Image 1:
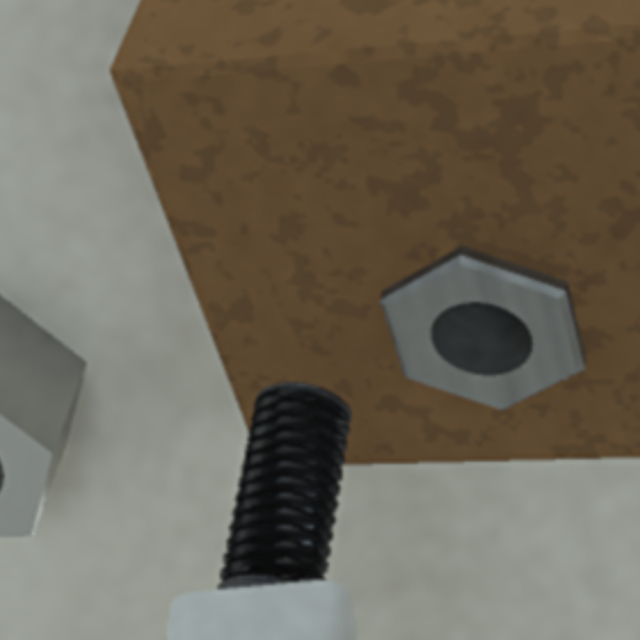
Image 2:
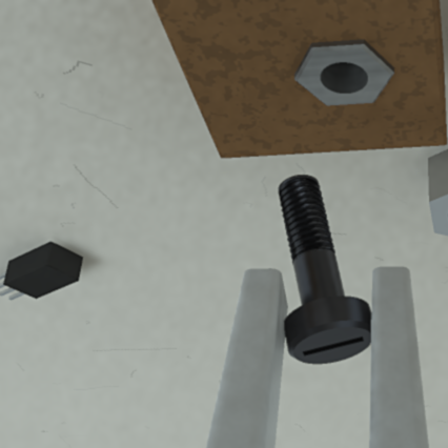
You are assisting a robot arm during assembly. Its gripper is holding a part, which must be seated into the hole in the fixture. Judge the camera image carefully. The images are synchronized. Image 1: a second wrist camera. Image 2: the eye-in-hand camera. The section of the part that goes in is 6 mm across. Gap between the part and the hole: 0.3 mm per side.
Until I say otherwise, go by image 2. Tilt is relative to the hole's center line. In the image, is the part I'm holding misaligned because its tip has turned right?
No
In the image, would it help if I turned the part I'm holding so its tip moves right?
Yes
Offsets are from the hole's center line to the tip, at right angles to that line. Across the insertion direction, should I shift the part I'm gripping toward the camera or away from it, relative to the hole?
I should shift it toward the camera.
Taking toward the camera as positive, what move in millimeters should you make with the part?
9 mm
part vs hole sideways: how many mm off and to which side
6 mm, left
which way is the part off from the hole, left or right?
left
